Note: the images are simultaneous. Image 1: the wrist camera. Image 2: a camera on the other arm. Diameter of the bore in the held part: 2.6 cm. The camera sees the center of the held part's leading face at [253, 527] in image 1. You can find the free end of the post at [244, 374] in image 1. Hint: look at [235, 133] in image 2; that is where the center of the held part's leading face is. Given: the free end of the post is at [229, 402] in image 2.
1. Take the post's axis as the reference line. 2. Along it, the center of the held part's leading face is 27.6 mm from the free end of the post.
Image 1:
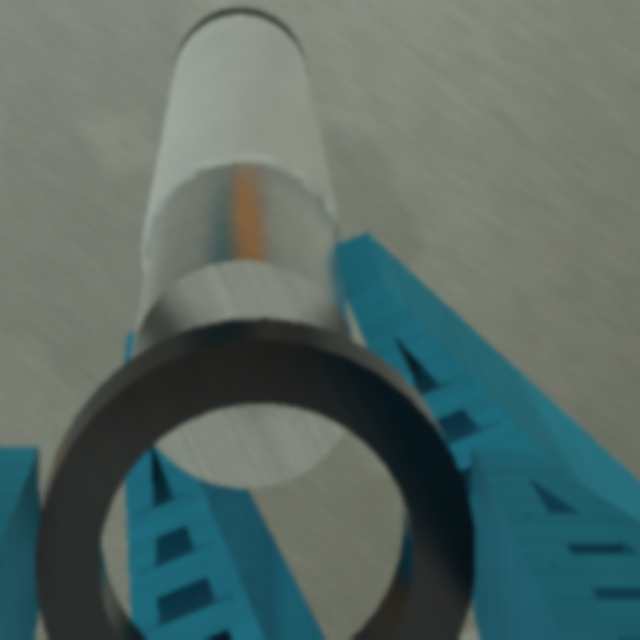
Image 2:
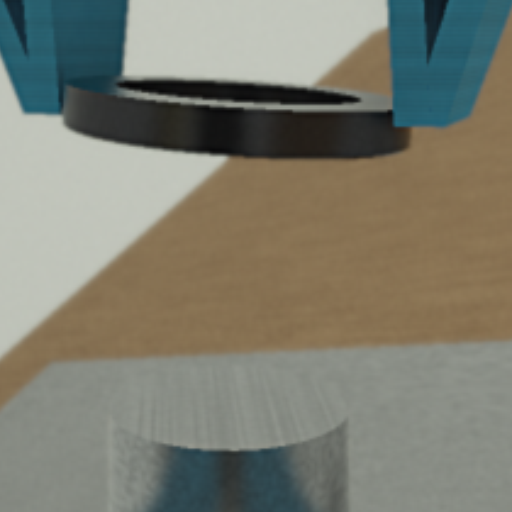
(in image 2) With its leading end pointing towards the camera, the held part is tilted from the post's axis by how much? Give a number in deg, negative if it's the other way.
-1
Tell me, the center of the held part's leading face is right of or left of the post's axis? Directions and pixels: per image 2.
right
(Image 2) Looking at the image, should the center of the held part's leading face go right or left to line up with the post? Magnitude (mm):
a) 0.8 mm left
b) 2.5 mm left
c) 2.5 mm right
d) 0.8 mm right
a
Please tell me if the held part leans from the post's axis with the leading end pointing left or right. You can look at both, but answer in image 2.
left
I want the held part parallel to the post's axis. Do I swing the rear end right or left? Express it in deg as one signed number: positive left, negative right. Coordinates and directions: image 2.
4
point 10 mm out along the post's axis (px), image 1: [244, 424]
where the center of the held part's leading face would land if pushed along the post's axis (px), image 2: [236, 401]
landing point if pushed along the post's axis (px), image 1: [249, 368]
